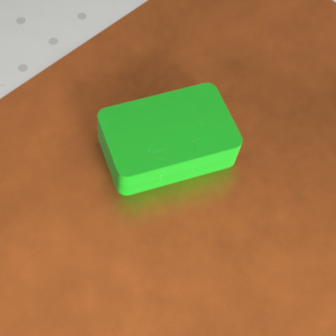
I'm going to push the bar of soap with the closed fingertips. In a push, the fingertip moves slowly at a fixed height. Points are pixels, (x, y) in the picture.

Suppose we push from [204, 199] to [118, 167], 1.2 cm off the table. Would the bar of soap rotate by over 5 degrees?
Yes
